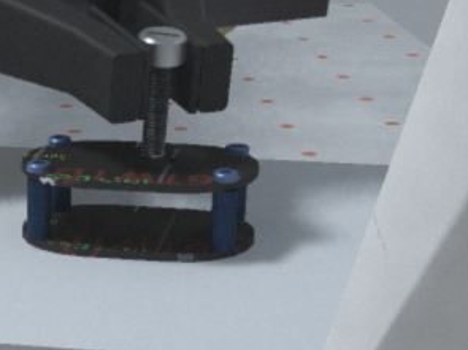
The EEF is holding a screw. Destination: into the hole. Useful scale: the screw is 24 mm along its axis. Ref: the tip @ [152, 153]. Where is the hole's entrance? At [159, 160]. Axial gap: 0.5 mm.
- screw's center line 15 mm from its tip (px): [158, 81]
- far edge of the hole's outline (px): [159, 156]
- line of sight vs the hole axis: 75°
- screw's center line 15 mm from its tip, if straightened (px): [154, 78]
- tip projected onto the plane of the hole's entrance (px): [152, 156]
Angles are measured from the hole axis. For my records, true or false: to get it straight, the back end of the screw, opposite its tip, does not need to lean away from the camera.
False
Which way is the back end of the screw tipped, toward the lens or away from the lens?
Toward the lens
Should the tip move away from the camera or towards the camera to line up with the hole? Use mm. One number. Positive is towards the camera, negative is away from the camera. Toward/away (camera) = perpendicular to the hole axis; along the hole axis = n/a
3.3
